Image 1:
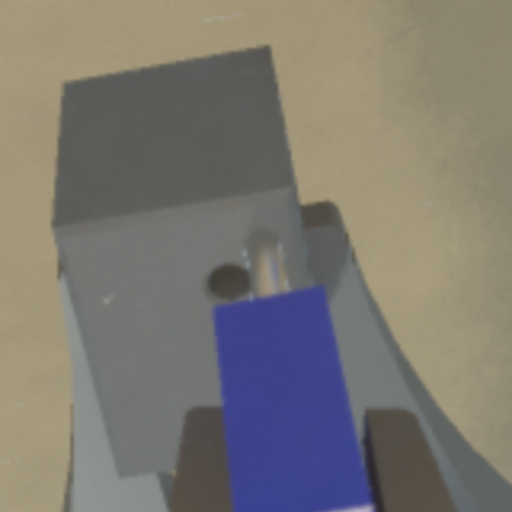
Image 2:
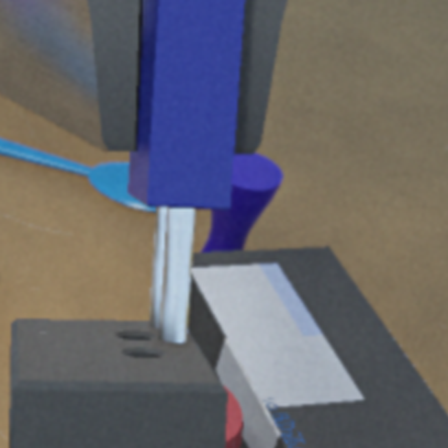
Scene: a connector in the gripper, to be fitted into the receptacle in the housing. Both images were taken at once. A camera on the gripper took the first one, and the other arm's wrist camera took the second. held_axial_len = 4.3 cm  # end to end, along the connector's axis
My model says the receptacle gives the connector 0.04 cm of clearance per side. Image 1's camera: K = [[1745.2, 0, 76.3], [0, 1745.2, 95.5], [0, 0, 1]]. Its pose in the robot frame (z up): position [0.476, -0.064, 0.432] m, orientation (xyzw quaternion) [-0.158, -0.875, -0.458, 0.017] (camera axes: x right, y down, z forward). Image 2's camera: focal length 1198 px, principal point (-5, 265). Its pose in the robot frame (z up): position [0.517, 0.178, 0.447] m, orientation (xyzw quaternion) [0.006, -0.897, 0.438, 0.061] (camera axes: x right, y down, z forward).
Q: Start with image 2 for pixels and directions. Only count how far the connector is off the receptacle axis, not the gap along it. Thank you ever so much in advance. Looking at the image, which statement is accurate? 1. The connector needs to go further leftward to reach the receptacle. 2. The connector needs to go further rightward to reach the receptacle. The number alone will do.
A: 1
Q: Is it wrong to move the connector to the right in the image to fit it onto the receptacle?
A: Yes
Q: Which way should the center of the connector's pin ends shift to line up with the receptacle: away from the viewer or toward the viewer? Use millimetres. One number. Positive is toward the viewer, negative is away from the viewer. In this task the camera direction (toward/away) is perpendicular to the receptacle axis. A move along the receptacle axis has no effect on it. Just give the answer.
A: +4
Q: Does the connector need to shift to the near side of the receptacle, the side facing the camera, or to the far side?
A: near
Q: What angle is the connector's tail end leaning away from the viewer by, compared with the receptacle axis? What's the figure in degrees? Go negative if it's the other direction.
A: +3
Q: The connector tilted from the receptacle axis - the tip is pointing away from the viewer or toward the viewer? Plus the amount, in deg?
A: 3° toward
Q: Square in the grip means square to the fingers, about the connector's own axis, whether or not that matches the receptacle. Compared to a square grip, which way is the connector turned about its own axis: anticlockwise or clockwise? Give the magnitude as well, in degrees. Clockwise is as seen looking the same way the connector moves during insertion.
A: 13° anticlockwise
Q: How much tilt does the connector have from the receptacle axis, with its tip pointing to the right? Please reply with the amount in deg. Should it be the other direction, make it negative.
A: -1
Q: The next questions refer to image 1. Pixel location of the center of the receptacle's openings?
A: (237, 321)
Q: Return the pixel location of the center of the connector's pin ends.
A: (270, 282)
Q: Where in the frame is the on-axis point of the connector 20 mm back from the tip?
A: (293, 415)
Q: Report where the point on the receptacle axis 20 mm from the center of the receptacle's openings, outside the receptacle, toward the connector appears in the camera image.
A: (250, 467)
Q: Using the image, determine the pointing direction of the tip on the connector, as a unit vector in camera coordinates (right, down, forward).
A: [0.01, -0.43, 0.90]
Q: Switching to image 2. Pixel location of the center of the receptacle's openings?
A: (139, 343)
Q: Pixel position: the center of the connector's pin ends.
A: (167, 332)
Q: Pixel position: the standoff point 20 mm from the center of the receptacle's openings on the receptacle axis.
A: (146, 167)
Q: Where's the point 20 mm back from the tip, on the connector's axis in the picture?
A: (178, 160)
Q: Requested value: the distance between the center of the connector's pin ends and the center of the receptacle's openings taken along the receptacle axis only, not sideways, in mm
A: 0
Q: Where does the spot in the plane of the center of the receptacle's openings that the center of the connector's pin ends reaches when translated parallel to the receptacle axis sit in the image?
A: (167, 336)
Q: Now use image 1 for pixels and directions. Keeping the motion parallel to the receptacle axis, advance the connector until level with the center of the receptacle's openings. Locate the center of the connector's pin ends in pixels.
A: (270, 279)
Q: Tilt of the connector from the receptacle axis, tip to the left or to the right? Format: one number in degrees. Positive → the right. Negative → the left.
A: -1
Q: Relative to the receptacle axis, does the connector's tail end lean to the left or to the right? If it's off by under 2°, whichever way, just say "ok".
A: ok
